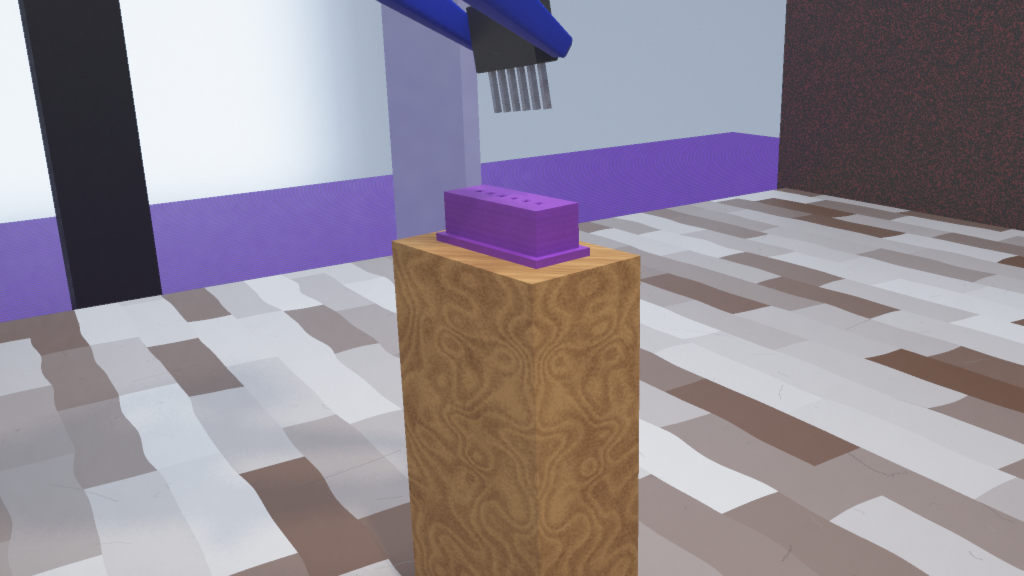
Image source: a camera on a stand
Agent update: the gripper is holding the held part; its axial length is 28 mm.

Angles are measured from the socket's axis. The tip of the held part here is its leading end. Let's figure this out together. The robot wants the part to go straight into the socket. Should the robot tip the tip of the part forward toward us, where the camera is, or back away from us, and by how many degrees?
Back away from us, 3 degrees.

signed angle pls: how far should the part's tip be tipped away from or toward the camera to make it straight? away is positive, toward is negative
+3°

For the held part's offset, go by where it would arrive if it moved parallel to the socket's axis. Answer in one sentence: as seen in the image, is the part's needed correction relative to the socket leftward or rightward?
Its needed correction is leftward.

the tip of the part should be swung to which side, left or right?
left

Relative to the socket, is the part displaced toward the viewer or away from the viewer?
Toward the viewer

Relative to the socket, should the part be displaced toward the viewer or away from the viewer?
Away from the viewer

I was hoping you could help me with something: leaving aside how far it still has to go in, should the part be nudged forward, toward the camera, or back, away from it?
back
